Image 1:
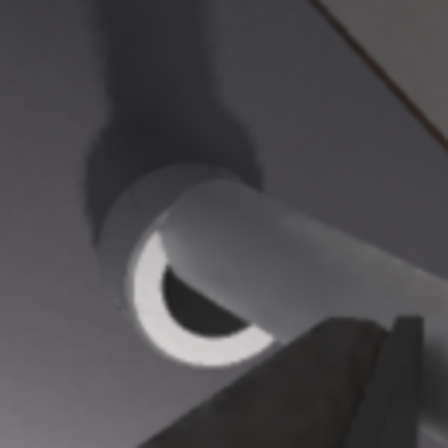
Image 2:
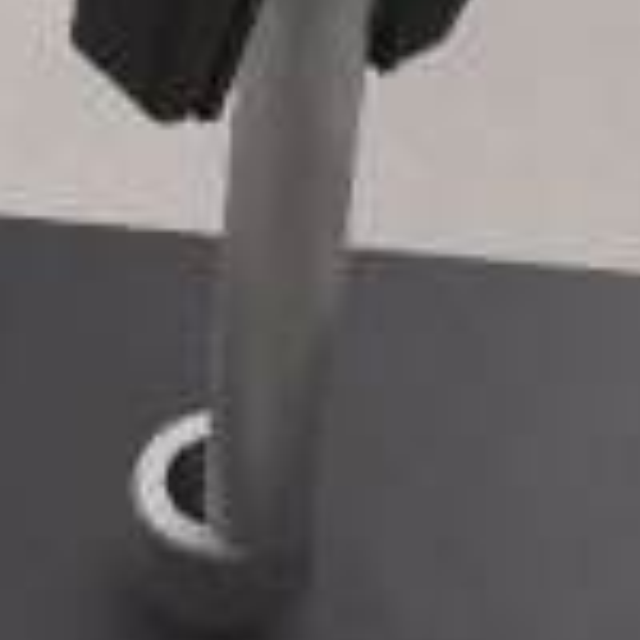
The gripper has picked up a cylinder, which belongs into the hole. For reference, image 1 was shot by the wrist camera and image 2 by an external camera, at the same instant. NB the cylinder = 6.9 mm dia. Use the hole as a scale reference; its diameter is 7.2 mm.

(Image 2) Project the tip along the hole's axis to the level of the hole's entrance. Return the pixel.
[259, 510]
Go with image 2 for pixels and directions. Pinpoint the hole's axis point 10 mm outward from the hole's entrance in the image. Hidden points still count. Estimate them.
[220, 383]
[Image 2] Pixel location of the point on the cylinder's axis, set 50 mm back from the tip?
[303, 35]
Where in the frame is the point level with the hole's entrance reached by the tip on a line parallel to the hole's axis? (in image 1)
[216, 233]
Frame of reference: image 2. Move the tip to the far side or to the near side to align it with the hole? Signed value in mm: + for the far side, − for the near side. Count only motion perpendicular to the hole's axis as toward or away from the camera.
2
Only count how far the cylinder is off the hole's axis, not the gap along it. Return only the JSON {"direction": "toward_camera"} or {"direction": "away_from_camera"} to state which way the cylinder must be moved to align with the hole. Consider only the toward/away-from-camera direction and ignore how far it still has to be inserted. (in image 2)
{"direction": "away_from_camera"}
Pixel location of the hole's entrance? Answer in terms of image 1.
[218, 283]
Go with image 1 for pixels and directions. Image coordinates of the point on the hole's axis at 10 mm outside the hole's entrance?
[260, 327]
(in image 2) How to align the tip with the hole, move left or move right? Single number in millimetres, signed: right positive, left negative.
-2
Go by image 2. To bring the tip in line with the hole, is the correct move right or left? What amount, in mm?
left, 2 mm
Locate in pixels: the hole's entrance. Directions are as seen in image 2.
[223, 480]
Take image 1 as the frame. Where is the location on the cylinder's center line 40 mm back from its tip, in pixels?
[429, 351]
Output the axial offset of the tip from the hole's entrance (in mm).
1 mm
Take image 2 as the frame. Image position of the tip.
[259, 505]
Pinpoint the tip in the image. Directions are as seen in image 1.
[218, 235]
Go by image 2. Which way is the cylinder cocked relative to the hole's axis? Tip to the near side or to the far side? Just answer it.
far side
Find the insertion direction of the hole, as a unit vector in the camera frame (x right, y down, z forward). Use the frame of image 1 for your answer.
[-0.40, -0.21, 0.89]
